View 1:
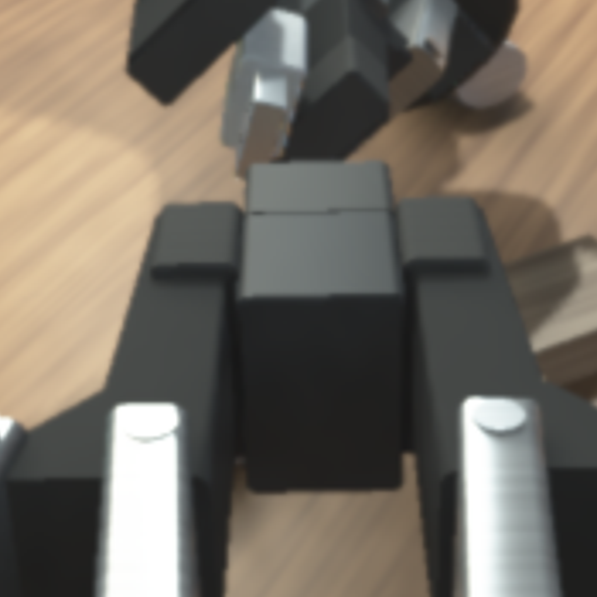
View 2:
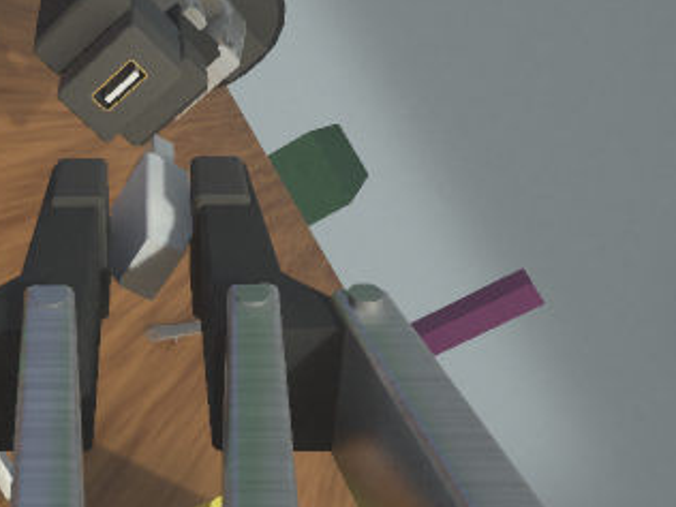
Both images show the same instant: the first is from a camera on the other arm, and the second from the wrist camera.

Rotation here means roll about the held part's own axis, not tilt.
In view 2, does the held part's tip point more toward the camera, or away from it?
away
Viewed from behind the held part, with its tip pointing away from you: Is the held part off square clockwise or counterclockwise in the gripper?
clockwise
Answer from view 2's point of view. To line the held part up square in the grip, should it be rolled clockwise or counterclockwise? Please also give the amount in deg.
counterclockwise, 30 degrees
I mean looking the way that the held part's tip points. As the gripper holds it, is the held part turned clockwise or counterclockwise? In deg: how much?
clockwise, 30 degrees
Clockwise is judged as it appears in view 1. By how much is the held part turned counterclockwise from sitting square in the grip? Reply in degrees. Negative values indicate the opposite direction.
30
